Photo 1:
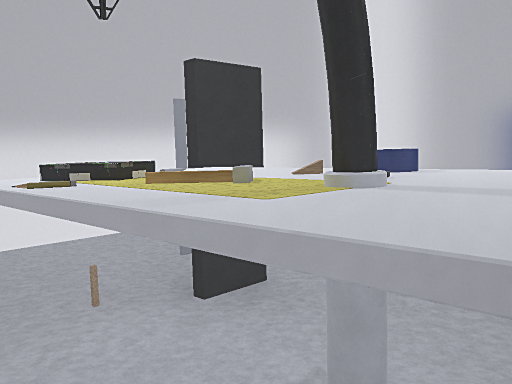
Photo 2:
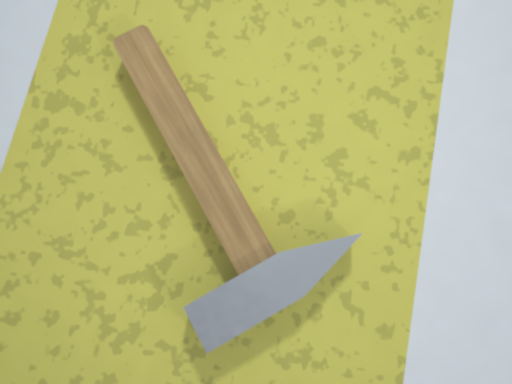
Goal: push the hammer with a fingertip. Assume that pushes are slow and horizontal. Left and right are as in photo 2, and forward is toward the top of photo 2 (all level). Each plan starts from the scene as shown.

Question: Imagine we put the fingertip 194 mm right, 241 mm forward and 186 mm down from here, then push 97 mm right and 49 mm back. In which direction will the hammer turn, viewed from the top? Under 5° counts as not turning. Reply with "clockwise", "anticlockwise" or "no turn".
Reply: clockwise

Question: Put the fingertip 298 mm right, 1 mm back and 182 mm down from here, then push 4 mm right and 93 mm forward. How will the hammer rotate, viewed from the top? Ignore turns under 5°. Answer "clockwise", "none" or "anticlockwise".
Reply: clockwise

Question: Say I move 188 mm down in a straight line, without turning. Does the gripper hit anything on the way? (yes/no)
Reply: no

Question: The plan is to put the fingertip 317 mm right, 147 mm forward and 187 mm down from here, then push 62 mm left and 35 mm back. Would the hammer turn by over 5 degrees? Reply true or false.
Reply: true

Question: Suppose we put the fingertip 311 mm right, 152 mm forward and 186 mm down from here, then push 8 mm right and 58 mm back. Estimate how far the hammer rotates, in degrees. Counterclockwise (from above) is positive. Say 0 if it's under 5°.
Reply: 17

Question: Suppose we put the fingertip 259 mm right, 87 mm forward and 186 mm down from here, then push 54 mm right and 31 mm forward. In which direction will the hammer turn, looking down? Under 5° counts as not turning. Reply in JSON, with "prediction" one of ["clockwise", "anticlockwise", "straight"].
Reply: {"prediction": "clockwise"}

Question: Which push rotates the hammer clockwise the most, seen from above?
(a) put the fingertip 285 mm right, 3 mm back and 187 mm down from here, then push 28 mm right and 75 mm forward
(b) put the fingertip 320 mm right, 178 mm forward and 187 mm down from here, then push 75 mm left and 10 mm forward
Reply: (a)
